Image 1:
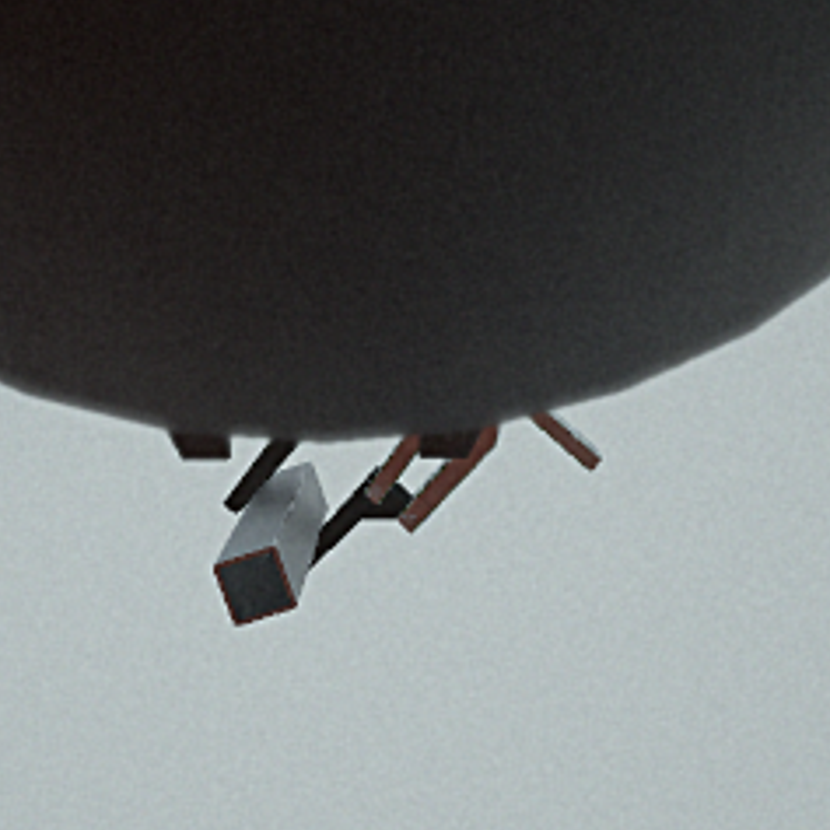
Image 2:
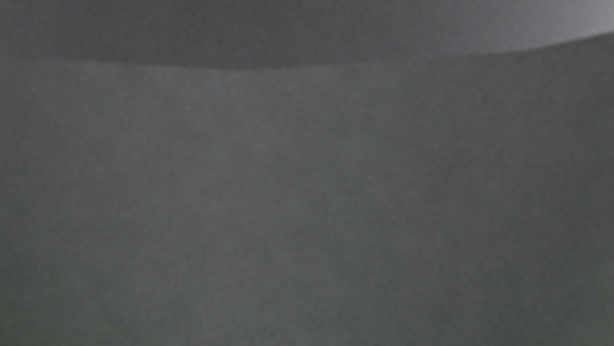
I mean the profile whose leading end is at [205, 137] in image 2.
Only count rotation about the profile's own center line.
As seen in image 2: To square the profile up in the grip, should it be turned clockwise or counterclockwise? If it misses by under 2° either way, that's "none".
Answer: clockwise
